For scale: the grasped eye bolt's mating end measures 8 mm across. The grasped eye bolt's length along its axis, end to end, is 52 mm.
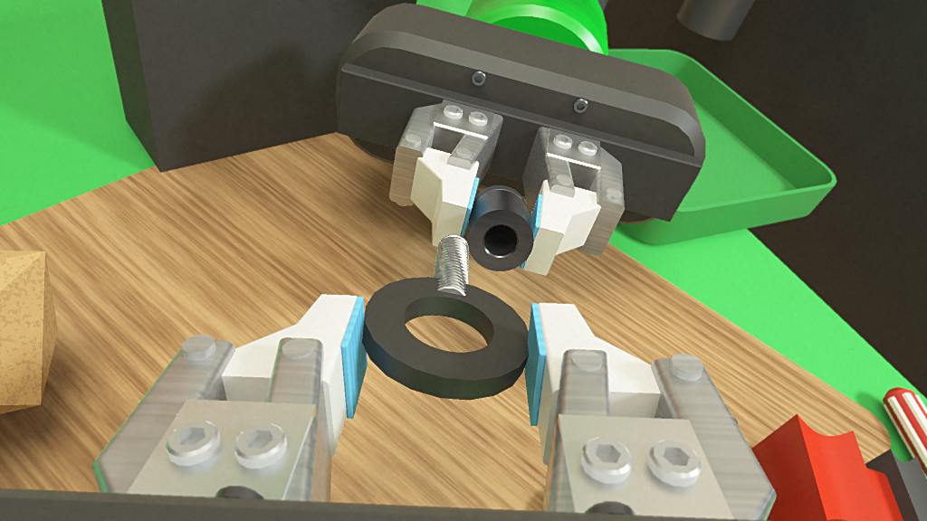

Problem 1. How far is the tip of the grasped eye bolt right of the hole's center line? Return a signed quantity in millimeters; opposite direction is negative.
-12.0

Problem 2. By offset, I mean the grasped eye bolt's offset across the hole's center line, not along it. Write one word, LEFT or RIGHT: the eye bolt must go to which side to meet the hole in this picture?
RIGHT

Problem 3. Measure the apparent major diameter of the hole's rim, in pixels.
33

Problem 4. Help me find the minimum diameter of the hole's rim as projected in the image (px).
31

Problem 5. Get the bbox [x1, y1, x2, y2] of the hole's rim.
[484, 225, 517, 256]

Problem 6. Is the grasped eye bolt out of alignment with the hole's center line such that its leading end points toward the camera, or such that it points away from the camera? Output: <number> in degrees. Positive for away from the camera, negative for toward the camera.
-5

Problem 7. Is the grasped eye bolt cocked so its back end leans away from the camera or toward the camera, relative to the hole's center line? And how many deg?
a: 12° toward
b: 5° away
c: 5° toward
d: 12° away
b

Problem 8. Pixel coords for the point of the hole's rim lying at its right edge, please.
(517,241)

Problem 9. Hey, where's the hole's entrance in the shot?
(500,241)

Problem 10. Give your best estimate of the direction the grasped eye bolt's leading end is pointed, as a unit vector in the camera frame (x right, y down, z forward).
[0.03, -0.48, 0.88]

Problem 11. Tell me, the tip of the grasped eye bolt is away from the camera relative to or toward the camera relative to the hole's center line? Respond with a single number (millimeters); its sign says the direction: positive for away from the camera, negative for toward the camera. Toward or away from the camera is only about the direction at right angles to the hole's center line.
-1.0

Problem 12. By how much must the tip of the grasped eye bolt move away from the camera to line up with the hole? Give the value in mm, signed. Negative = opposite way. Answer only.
1.0

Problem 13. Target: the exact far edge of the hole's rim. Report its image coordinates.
(499,256)

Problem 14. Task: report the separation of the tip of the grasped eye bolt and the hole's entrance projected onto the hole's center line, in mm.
8.3

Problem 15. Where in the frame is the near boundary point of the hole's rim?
(501,225)

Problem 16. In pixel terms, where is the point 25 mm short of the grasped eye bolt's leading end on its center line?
(449,303)

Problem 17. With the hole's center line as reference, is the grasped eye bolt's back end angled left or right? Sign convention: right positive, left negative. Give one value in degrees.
1

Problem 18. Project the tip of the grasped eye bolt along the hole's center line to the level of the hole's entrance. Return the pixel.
(454,236)
